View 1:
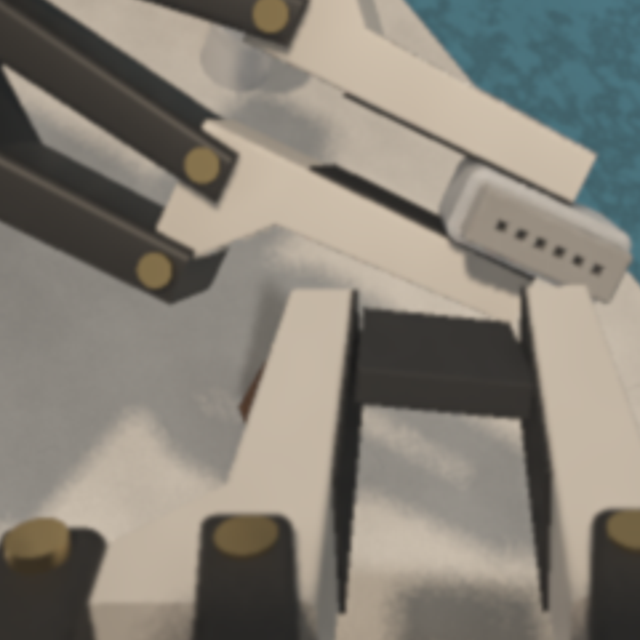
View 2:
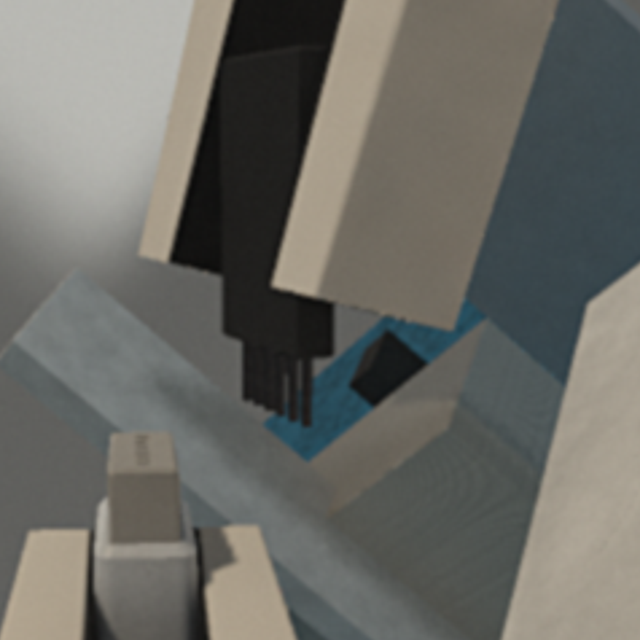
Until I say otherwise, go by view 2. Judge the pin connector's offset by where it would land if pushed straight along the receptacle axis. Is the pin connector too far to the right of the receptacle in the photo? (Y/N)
Y

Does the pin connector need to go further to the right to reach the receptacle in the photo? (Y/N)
N

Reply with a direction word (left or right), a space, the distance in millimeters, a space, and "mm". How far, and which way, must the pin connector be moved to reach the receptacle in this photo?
left 12.8 mm

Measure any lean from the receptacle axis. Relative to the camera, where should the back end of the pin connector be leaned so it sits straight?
Away from the camera

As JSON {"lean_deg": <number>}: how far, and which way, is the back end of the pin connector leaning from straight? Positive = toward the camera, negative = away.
{"lean_deg": 2}

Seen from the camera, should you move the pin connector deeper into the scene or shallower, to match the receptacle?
Deeper

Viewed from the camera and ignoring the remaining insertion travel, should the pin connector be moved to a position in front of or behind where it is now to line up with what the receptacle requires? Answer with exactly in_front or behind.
behind

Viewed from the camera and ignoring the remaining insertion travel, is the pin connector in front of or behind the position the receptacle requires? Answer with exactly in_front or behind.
in_front
